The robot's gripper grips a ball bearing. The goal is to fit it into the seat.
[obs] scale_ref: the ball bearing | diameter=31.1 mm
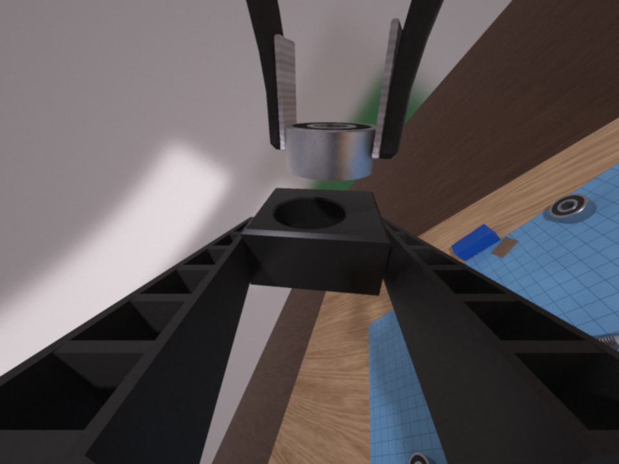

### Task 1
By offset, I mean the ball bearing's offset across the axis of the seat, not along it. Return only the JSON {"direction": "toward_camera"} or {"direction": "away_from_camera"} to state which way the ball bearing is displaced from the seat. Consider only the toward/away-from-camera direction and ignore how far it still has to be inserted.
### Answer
{"direction": "toward_camera"}
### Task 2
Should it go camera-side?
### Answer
No.
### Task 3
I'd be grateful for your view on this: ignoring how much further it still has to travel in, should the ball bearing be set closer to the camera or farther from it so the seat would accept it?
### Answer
farther
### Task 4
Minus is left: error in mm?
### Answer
7.5 mm
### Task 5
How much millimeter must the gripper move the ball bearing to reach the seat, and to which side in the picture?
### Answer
7.5 mm to the left
